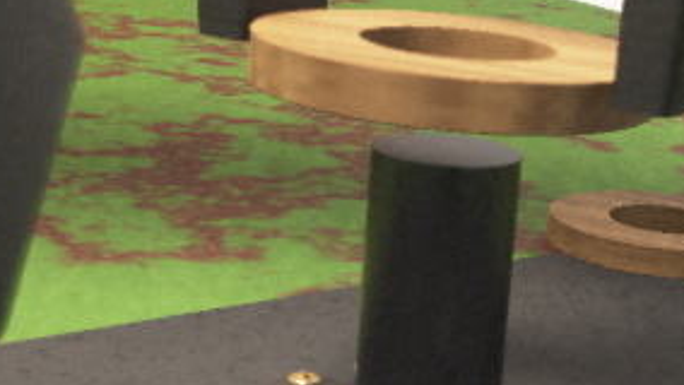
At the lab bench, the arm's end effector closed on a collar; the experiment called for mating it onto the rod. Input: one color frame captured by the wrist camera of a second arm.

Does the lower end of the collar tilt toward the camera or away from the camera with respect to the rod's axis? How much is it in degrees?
0°
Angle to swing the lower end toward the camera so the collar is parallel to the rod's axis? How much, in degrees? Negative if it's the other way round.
0
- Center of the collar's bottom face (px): (454, 91)
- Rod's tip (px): (447, 149)
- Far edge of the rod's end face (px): (448, 134)
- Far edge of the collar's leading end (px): (457, 59)
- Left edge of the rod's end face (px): (371, 142)
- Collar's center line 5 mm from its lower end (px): (457, 57)
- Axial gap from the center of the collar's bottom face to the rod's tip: 8.3 mm
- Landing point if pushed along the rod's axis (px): (450, 147)
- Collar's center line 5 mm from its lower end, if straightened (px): (457, 57)
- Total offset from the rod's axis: 1.5 mm
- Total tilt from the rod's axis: 0°
